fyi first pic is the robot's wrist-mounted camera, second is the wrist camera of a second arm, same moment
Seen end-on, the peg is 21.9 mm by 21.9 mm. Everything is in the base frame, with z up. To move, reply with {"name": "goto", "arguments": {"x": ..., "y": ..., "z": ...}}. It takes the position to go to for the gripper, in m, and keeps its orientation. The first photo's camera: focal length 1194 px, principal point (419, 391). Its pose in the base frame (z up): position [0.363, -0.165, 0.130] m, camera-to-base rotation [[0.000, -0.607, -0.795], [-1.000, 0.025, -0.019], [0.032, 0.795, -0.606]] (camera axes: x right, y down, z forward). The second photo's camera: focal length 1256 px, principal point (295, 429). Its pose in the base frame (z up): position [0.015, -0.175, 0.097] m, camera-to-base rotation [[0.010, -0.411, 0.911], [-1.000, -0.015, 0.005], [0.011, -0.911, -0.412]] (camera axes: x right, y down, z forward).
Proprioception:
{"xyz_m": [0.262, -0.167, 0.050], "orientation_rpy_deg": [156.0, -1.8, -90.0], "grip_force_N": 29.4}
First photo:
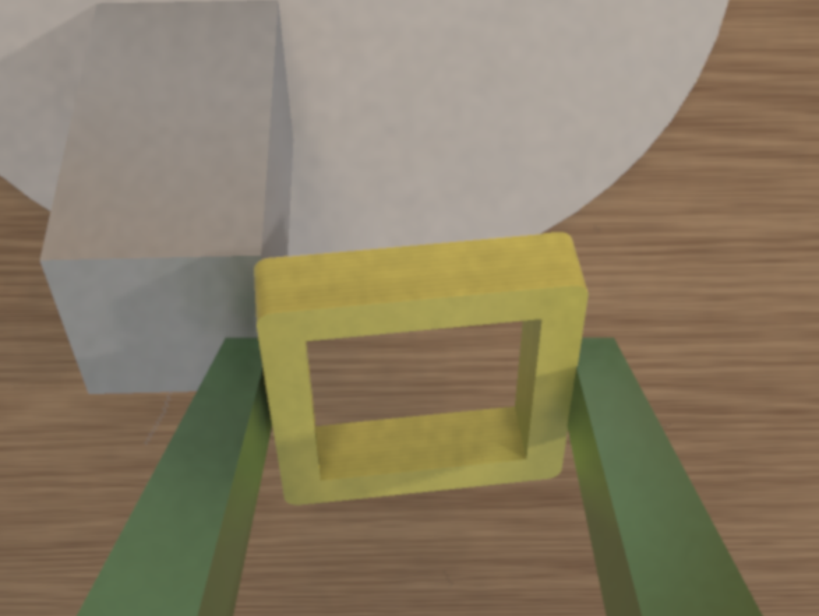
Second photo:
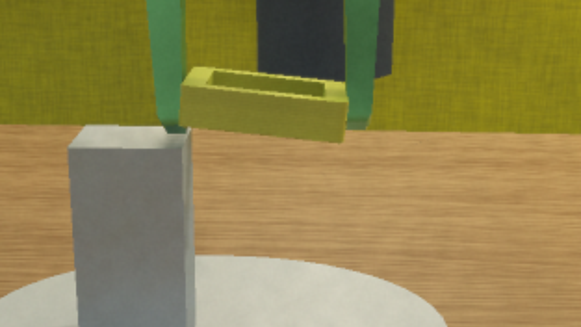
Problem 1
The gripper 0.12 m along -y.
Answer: {"name": "goto", "arguments": {"x": 0.262, "y": -0.287, "z": 0.050}}

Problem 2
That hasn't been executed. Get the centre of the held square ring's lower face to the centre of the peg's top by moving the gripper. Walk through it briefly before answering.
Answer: Now at [0.262, -0.167, 0.050]
Move by [0.001, 0.026, -0.003]
x: 0.262 + 0.001 = 0.263
y: -0.167 + 0.026 = -0.141
z: 0.050 - 0.003 = 0.047
Answer: {"name": "goto", "arguments": {"x": 0.263, "y": -0.141, "z": 0.047}}
